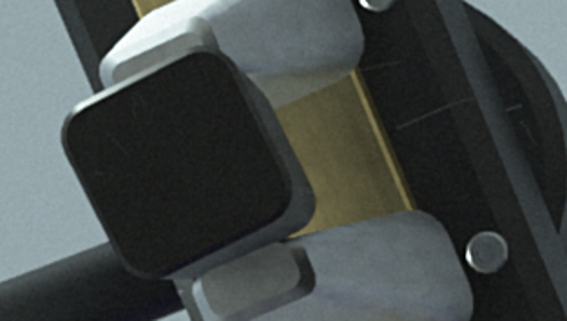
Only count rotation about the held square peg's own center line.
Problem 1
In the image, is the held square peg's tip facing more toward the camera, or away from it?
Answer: toward

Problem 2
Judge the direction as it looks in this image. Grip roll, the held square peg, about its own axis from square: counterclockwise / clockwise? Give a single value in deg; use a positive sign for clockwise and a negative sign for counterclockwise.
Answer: -3.7
